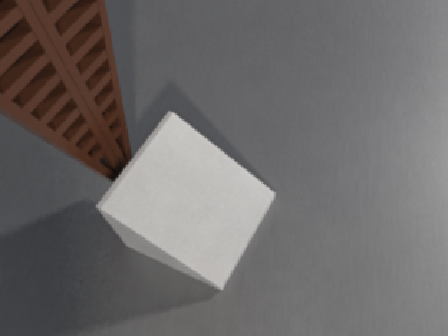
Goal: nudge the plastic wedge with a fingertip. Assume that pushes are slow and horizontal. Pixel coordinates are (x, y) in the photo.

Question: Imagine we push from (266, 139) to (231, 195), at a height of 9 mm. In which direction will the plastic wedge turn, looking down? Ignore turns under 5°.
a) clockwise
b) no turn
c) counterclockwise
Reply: a
